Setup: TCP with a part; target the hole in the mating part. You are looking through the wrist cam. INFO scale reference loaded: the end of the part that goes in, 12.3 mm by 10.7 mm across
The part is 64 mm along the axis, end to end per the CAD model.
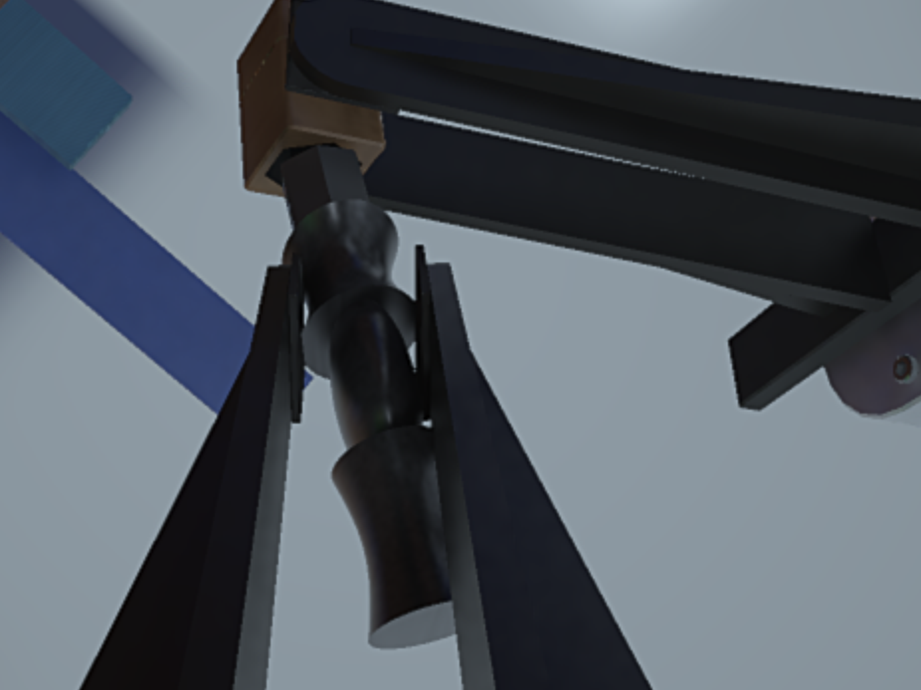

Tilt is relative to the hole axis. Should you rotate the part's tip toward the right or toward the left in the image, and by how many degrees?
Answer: Toward the right, 7°
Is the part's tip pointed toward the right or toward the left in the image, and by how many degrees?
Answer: Toward the left, 7°
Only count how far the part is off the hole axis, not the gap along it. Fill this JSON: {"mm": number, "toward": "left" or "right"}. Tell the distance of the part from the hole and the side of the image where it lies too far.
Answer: {"mm": 0.7, "toward": "right"}
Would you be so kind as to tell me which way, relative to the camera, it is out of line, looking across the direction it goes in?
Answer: Toward the camera
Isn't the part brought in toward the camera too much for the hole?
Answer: Yes
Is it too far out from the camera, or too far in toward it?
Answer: Too far in toward the camera, 3.3 mm.
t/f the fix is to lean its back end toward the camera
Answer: true
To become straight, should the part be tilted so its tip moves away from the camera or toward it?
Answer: It should be tilted so its tip moves away from the camera.
